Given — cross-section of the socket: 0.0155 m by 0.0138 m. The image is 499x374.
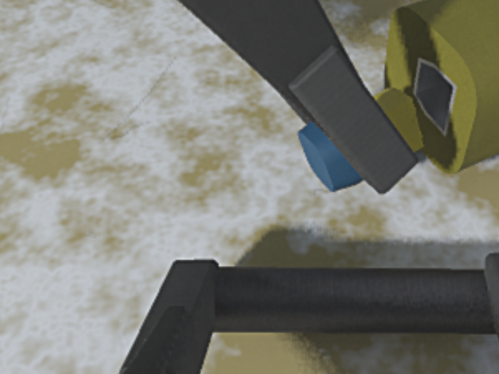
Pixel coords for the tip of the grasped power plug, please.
(405, 113)

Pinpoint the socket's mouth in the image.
(433, 93)

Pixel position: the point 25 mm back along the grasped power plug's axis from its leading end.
(323, 157)

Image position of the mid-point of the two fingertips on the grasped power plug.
(362, 146)

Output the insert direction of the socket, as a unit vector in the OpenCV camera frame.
[0.87, -0.36, 0.35]

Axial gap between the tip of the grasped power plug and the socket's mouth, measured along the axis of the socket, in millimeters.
7 mm

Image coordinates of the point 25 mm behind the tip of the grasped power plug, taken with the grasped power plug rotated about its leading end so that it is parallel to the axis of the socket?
(321, 146)

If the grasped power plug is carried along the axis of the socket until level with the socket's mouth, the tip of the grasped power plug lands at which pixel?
(428, 104)

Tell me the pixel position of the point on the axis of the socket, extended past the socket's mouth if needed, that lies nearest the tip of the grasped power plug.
(409, 102)

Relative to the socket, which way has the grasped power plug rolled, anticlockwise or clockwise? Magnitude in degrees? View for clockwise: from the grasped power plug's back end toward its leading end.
anticlockwise, 19.3°

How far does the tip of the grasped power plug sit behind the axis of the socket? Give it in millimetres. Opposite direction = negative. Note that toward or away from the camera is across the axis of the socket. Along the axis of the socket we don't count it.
4

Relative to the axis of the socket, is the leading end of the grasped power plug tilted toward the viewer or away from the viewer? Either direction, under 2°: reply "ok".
toward

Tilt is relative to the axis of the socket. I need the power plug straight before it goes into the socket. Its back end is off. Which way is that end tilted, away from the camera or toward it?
Away from the camera.
